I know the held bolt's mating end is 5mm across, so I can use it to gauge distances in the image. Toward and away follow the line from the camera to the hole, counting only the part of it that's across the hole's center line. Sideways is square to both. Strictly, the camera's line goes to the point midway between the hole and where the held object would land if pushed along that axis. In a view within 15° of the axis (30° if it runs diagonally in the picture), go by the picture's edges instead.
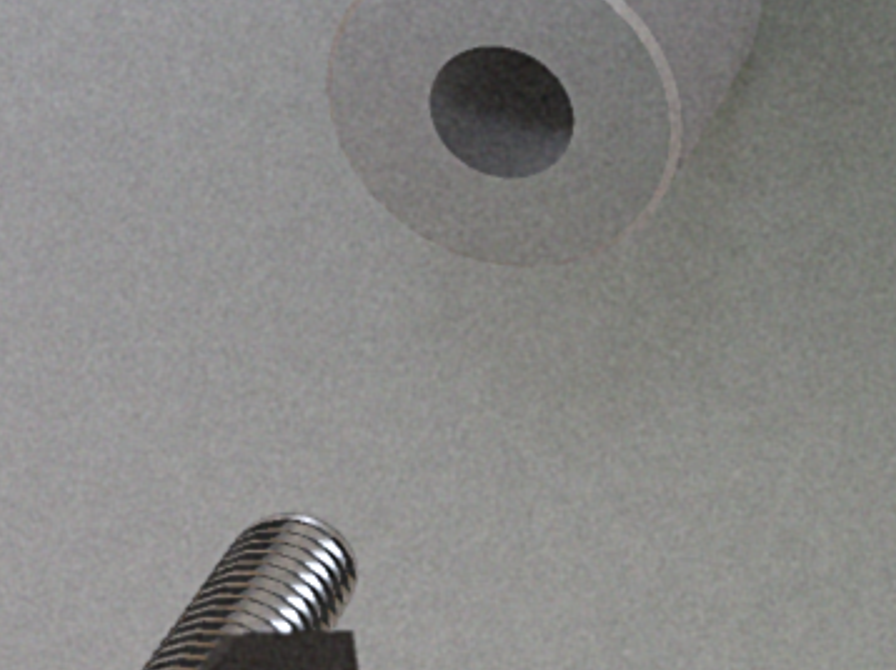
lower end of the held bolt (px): x=295, y=566
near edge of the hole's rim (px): x=540, y=61
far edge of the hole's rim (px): x=464, y=163
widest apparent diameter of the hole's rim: 150 px
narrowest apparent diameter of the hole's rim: 126 px
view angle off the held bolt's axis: 35°
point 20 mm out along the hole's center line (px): x=324, y=328
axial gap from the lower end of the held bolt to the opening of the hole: 19.7 mm
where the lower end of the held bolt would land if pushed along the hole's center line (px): x=467, y=322

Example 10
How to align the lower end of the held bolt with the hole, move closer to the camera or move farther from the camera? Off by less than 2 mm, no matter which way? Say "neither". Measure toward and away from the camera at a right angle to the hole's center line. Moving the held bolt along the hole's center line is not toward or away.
closer

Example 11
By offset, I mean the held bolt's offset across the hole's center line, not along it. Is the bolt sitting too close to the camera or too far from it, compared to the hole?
Too far

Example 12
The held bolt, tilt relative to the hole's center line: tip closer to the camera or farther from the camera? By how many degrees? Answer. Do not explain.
farther, 7°

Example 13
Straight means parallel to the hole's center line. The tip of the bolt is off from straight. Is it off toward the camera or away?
away
